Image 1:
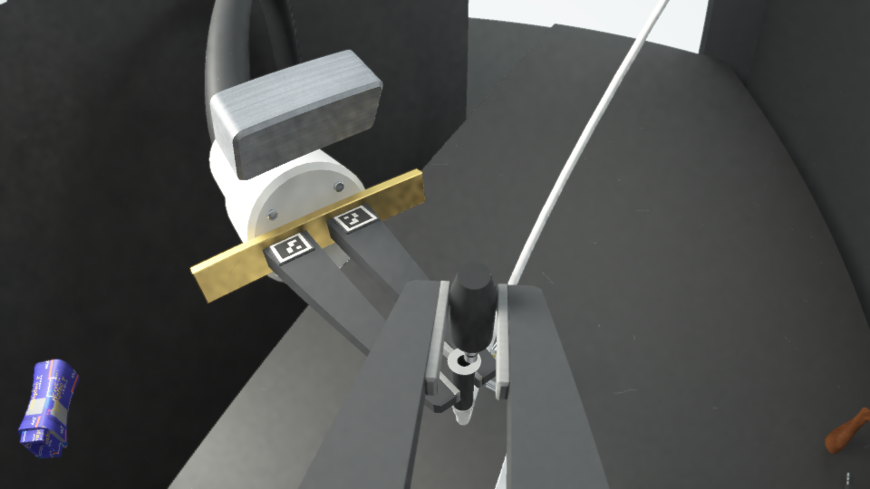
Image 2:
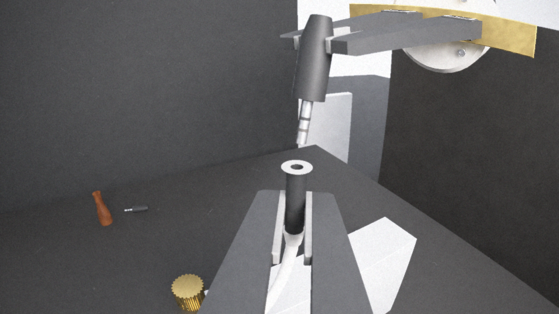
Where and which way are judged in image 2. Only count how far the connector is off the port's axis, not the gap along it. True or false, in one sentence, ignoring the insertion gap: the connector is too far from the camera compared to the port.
True, it is too far from the camera.
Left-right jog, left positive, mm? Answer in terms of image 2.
1 mm
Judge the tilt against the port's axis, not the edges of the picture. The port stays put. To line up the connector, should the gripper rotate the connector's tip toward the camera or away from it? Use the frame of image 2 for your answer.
Rotate the tip 8° away from the camera.
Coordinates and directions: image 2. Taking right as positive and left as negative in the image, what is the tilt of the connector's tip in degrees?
-7°
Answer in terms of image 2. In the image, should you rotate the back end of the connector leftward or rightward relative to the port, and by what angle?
Leftward, 7°
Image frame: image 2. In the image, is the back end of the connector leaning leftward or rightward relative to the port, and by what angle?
Rightward, 7°
